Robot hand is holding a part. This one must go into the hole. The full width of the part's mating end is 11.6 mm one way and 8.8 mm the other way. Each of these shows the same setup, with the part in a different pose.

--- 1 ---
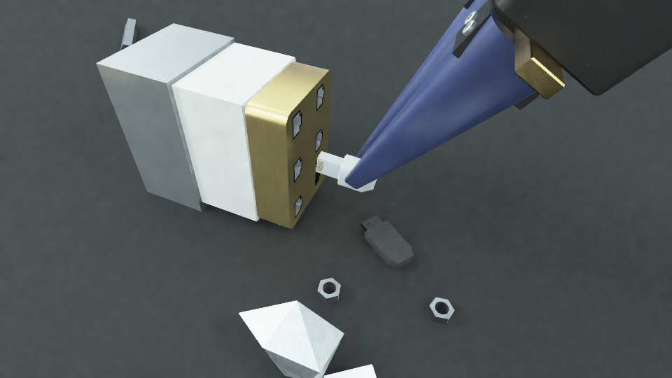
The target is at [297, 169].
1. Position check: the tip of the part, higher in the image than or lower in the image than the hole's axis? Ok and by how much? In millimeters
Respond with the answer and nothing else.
9 mm higher
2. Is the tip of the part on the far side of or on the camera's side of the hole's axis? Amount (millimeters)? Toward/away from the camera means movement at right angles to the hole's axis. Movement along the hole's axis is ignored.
1 mm to the far side
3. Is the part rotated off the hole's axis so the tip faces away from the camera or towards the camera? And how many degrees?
6.2° towards
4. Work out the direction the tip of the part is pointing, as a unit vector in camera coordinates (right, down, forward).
[-0.94, -0.32, 0.12]

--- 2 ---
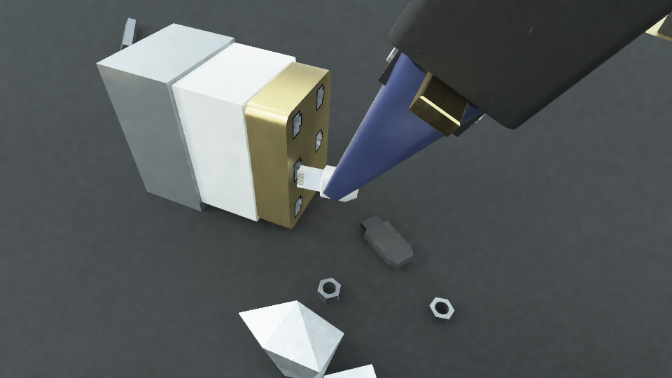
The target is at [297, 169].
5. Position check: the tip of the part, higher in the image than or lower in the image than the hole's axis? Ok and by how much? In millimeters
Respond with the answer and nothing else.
3 mm lower
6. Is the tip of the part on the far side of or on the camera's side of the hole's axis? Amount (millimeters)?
3 mm to the camera's side
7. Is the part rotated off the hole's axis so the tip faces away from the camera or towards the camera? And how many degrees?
7.6° towards
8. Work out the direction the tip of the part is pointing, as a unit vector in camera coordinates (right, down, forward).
[-0.98, -0.20, 0.10]

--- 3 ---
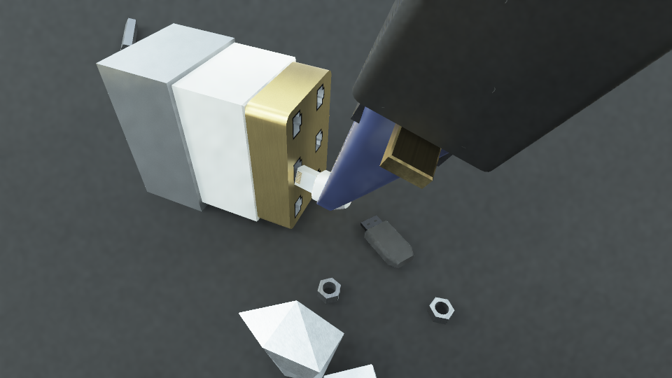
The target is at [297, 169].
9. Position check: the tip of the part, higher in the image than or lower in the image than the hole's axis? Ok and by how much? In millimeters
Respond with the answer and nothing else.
2 mm lower
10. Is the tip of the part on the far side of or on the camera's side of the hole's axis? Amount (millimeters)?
3 mm to the far side
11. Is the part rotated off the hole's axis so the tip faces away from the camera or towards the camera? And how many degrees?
7.8° away
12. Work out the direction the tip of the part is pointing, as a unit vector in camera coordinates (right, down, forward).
[-0.84, -0.41, 0.35]

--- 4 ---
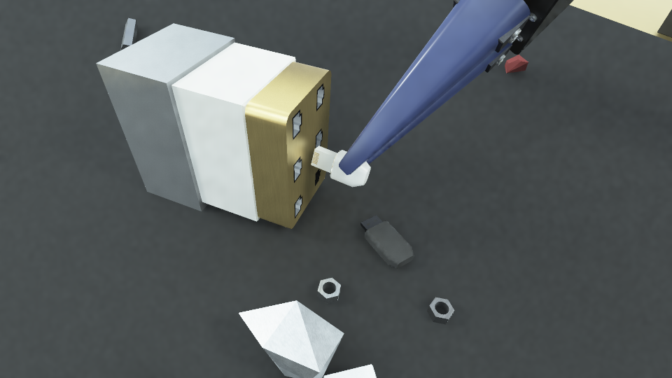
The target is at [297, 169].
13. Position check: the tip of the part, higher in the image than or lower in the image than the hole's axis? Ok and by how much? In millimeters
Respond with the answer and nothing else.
12 mm higher
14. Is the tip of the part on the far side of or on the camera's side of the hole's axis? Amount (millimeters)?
14 mm to the far side
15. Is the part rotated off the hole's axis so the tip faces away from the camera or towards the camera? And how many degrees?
0.3° towards
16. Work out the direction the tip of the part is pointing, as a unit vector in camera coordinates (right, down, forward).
[-0.90, -0.38, 0.22]

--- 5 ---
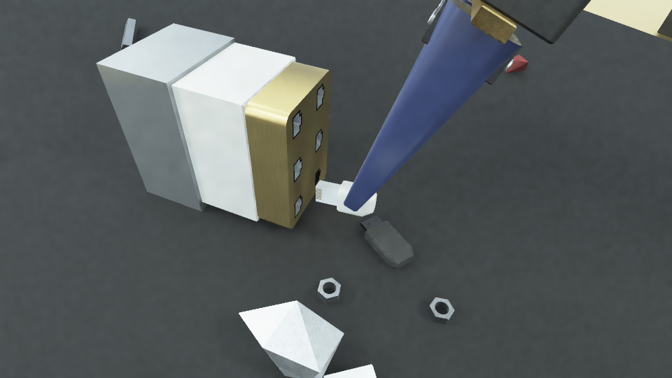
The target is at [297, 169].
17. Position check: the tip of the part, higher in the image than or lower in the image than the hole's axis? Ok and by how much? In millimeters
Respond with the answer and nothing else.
8 mm lower
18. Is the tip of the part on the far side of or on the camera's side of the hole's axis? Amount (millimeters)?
8 mm to the far side
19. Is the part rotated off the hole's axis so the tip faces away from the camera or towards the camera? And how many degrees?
0.5° towards
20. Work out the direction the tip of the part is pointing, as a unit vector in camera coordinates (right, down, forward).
[-0.95, -0.21, 0.22]

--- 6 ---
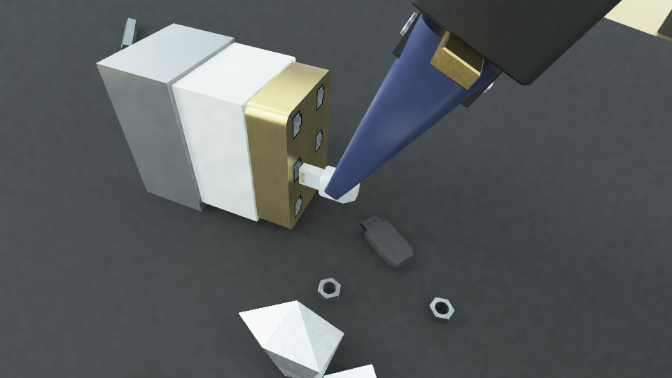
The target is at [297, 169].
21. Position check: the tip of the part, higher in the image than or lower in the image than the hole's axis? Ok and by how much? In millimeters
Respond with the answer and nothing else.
1 mm lower
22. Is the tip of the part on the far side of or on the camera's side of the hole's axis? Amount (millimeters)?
1 mm to the far side
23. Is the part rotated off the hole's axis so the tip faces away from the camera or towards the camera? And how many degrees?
0.3° towards
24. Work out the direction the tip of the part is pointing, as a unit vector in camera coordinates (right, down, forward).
[-0.92, -0.31, 0.22]

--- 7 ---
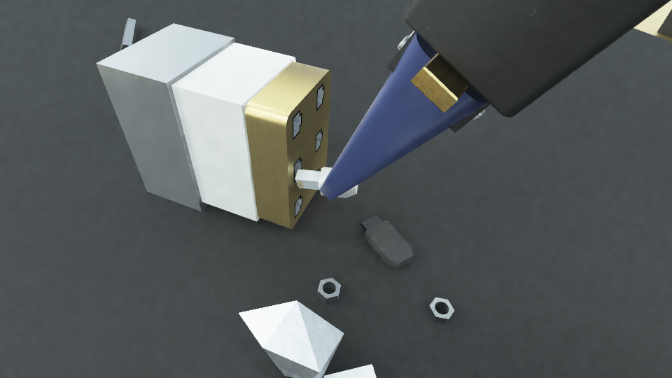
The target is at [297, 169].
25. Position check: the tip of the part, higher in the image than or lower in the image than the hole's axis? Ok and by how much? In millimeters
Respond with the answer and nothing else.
5 mm lower
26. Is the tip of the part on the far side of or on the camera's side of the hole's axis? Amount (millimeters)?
1 mm to the far side
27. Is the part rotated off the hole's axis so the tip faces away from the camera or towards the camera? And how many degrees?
4.6° towards
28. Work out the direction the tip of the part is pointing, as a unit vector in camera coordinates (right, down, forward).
[-0.98, -0.10, 0.15]

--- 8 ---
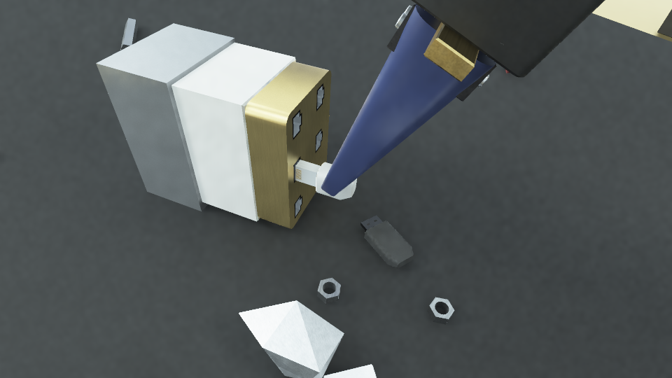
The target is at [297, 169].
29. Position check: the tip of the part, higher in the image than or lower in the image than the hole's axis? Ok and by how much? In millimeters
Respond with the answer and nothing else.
0 mm
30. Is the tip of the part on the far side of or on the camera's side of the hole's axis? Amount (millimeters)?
0 mm
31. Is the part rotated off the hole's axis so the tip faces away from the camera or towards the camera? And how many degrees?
0.0°
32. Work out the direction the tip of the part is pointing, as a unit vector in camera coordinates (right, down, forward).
[-0.93, -0.30, 0.23]
